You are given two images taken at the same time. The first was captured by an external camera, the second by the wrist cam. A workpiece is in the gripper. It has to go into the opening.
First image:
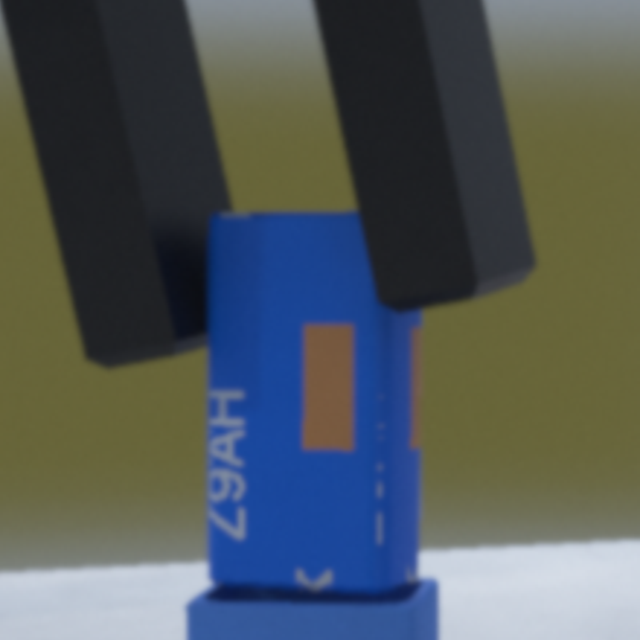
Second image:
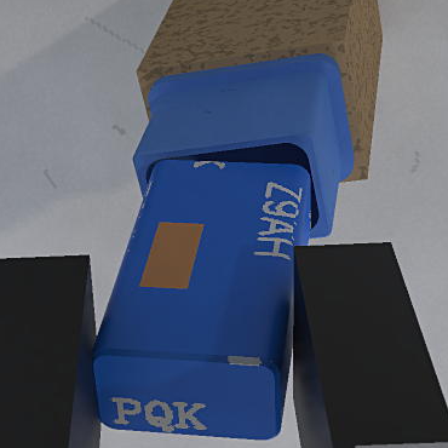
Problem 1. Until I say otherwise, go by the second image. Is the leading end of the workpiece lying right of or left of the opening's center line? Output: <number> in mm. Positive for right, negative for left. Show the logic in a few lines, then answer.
Tip at [232, 198], opening at [232, 196]
Gap along the axis ≈ 0.8 mm
Pushed straight in, it lands at [233, 196]
Its miss has a component of 1.0 px right
Scale that way ≈ 6.51 px/mm
Offset = 1.0 / 6.51 = 0.2 mm
Final answer: +0.2

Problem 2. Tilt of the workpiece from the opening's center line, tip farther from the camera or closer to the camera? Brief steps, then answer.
If it were straight, the workpiece would be seen about 30° from end-on
It's seen about 35° from end-on
Its back end leans 35 - 30 = 5° farther from the camera, so its tip points closer to the camera
Final answer: closer

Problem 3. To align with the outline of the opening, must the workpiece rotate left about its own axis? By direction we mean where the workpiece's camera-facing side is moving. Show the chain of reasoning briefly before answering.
Across its tip, its midline runs from [159, 195] to [306, 201]
Matched to the opening, that would run from [161, 206] to [305, 190]
So it's rolled about 10° right
Final answer: yes

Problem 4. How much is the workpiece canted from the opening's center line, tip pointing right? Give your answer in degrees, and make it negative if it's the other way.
-2
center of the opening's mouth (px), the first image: [315, 589]
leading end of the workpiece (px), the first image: [314, 583]
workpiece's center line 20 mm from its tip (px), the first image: [315, 421]
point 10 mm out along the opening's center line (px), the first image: [313, 510]
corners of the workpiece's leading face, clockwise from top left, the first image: [207, 584], [251, 574], [418, 582], [381, 593]
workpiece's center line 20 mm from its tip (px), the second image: [213, 277]
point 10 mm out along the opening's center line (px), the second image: [222, 228]
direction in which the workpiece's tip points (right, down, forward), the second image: [0.17, -0.61, 0.77]
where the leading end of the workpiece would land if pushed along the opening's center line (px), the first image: [314, 589]
